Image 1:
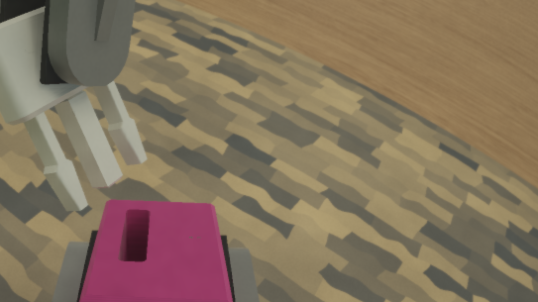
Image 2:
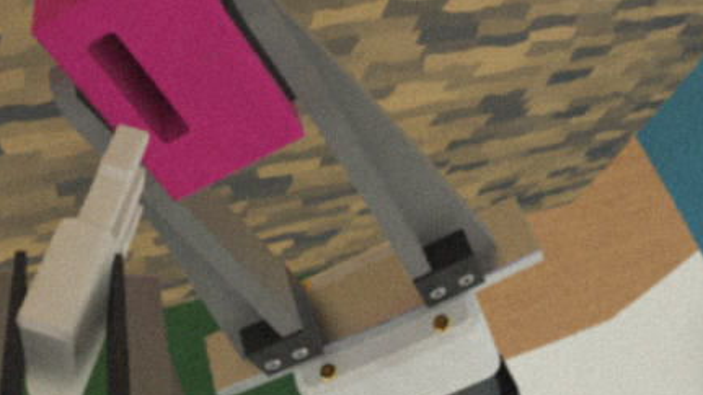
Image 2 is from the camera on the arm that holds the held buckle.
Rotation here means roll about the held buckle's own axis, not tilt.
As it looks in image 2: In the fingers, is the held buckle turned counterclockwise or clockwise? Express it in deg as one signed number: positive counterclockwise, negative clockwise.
2.3
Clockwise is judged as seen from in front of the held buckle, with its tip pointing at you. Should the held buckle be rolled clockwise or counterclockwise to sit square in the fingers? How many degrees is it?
counterclockwise, 2.3°
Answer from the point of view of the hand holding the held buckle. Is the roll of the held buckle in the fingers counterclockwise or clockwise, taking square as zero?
counterclockwise
